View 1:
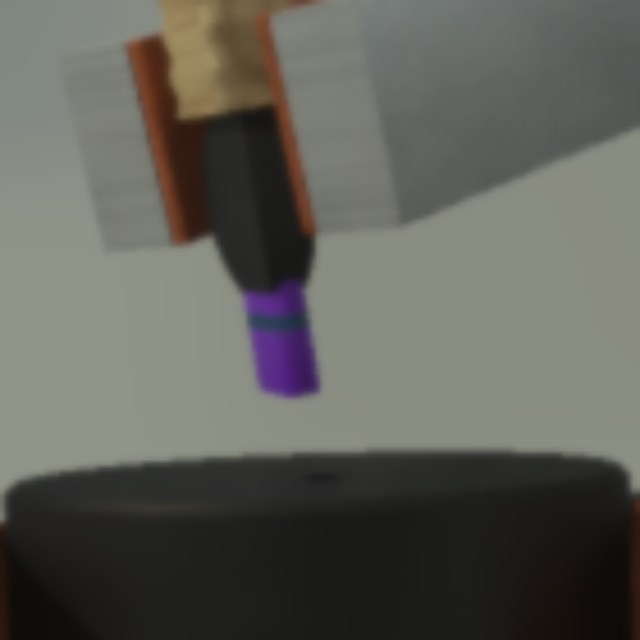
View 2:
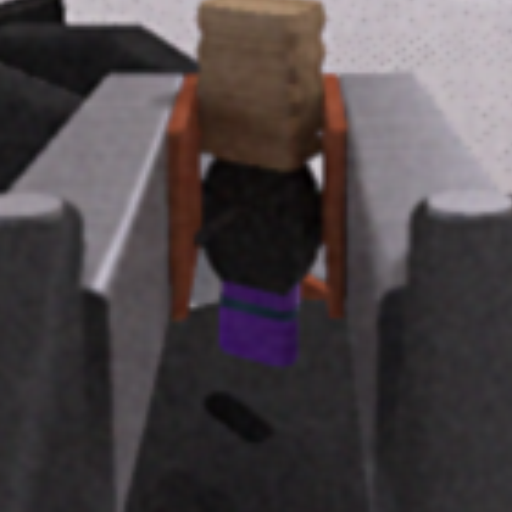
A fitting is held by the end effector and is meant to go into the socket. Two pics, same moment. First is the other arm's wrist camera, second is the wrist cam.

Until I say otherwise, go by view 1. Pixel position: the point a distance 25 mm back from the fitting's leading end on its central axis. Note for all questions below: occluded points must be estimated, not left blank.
[229, 39]
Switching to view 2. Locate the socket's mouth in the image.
[237, 416]
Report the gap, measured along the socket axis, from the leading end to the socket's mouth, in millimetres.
6 mm
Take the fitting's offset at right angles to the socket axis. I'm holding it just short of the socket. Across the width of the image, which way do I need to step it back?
To the left.
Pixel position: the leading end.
[258, 354]
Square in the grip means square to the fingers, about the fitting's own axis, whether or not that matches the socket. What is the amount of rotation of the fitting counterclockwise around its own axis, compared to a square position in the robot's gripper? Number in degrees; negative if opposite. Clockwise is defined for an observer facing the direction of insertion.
-29
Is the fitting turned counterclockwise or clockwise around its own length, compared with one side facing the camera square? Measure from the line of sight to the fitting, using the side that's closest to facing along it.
Clockwise
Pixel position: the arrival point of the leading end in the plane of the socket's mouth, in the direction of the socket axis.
[259, 405]
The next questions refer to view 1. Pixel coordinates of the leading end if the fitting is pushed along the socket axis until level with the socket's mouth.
[292, 477]
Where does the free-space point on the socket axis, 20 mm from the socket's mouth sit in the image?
[318, 192]
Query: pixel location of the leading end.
[289, 390]
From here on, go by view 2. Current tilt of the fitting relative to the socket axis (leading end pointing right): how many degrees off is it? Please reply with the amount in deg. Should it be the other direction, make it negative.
-1
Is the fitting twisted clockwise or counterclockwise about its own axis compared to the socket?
Counterclockwise
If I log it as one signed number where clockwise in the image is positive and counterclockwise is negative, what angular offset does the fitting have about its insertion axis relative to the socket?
-22°
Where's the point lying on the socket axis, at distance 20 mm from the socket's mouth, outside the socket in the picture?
[233, 238]
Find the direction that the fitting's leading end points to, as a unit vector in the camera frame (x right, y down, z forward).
[0.02, 0.98, 0.20]
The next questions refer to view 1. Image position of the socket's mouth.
[328, 476]
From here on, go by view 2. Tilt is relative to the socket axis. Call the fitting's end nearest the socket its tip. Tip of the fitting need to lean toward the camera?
No
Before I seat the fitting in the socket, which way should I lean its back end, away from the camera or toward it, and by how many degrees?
Toward the camera, by 10 degrees.
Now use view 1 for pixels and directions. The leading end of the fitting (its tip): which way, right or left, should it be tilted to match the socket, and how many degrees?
Left, 7°
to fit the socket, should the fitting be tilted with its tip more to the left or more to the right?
left
